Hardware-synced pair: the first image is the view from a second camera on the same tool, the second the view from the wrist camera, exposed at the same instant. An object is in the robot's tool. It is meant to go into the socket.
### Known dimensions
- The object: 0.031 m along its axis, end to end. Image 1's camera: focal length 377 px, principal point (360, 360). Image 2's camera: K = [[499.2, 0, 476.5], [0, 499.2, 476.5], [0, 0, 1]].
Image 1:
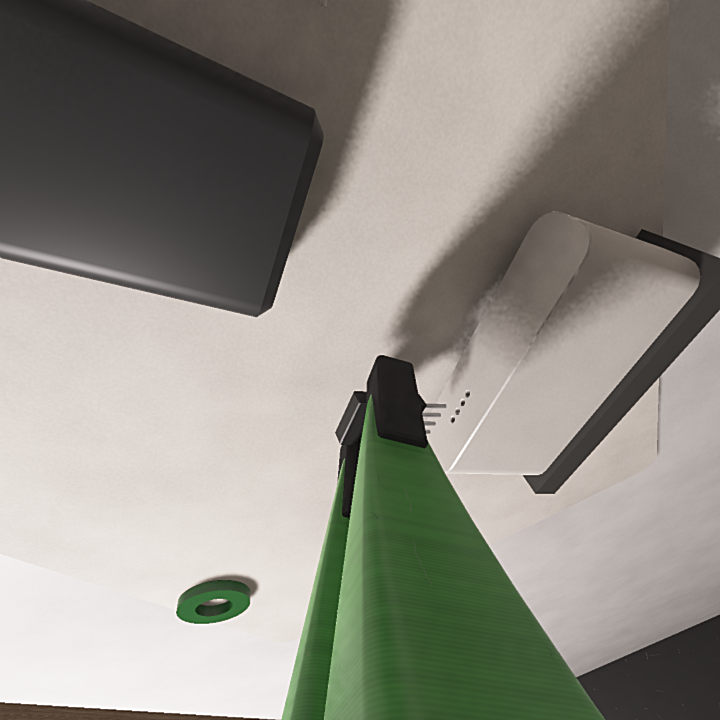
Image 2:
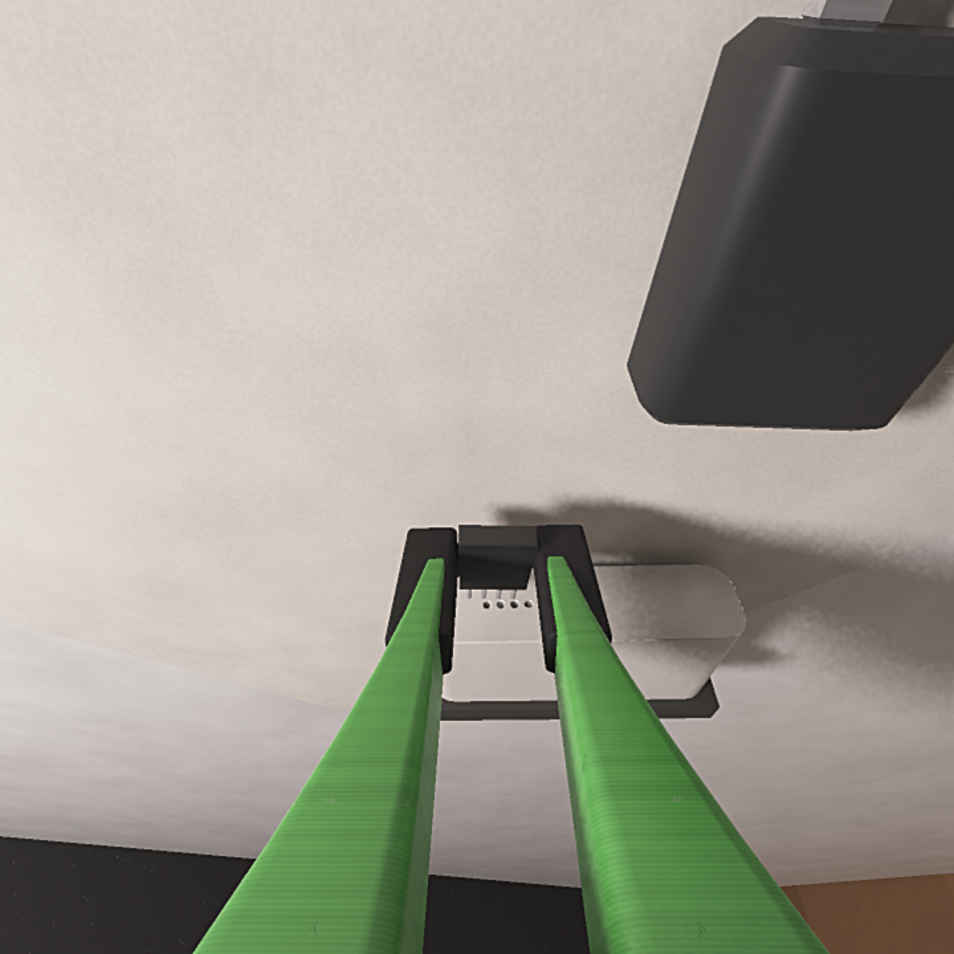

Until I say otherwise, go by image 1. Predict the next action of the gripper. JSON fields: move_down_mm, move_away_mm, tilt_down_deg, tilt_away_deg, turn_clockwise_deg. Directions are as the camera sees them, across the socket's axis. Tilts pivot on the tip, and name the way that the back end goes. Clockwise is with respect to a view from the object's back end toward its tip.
{"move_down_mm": -4.3, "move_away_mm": -1.4, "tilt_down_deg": -3, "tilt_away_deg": 9, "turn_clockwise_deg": 0}
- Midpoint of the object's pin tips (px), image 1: (436, 419)
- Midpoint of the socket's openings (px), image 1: (459, 406)
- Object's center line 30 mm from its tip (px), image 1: (348, 418)
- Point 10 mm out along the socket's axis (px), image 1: (431, 404)
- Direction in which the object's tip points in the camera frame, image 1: [0.86, 0.09, 0.50]
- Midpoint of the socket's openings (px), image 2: (507, 604)
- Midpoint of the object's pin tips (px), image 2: (490, 596)
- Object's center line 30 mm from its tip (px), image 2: (497, 536)
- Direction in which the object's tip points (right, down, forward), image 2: [-0.02, 0.57, 0.82]
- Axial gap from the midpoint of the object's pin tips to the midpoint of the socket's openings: 7.0 mm
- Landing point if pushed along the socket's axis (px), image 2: (491, 610)
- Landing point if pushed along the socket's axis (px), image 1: (456, 420)

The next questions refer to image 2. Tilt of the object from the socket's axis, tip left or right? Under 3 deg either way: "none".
Left

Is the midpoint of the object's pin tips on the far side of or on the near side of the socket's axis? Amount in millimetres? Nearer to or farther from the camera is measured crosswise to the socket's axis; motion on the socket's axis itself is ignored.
Near side, 1.7 mm

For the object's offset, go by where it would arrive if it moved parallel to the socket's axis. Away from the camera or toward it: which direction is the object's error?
Toward the camera.
